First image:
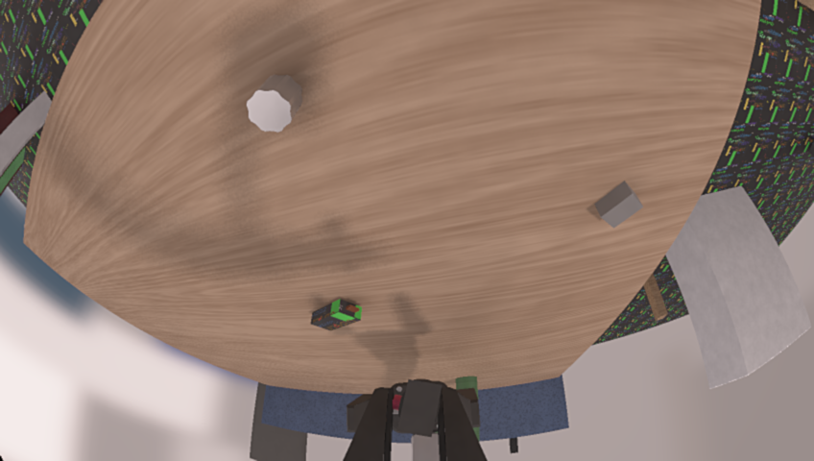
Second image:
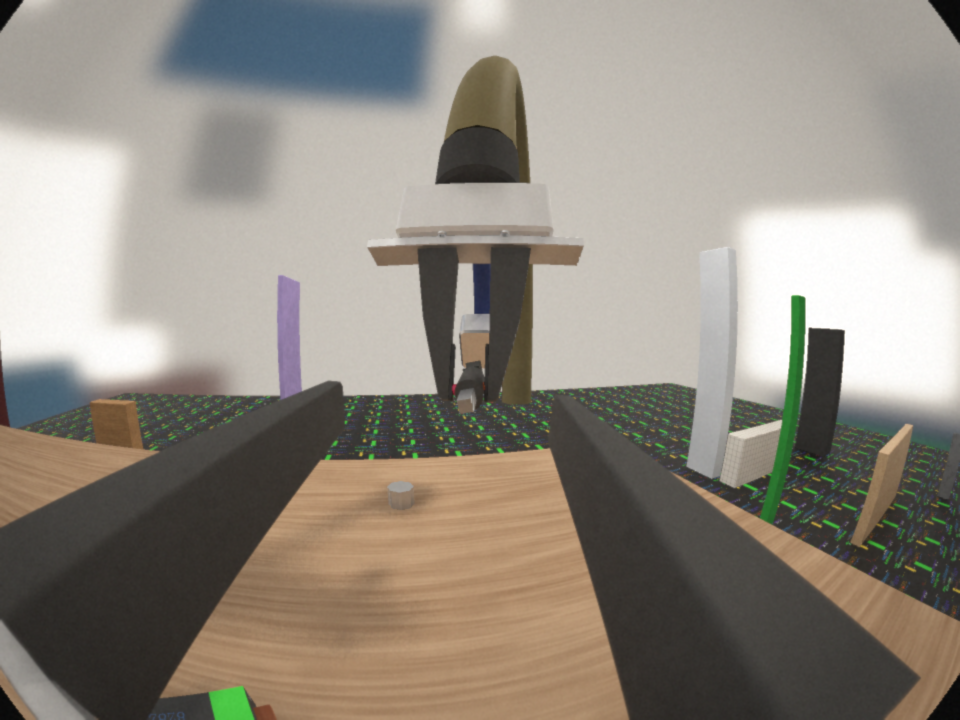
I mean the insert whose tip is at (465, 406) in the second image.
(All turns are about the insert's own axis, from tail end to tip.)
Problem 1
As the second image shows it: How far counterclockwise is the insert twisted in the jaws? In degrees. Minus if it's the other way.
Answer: 11
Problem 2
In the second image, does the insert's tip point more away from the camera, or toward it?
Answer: Toward
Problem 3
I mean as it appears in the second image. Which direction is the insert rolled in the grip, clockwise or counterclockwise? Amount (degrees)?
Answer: 11° counterclockwise
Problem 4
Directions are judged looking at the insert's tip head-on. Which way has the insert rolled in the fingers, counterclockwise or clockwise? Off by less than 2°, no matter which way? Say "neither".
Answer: Counterclockwise
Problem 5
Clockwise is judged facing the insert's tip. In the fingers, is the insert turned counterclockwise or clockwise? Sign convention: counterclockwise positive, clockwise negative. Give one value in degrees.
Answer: 11
